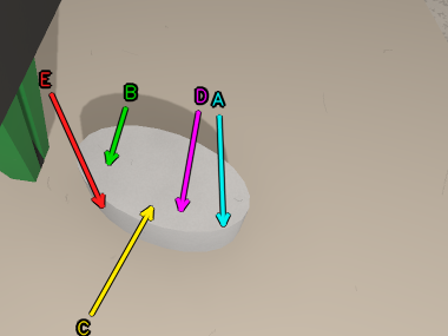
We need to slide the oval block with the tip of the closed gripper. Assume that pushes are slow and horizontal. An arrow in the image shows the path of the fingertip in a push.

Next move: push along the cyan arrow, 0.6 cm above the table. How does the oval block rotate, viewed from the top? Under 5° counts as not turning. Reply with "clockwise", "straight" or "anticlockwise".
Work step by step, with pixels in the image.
The push goes from [219, 116] to [223, 224].
In the image, it goes mostly down.
The center of mass is at [161, 188]. Projected to the push's height, it's at [162, 194].
The push's line passes right of the center of mass.
Pushing down, right of the center of mass, turns it clockwise.
Answer: clockwise
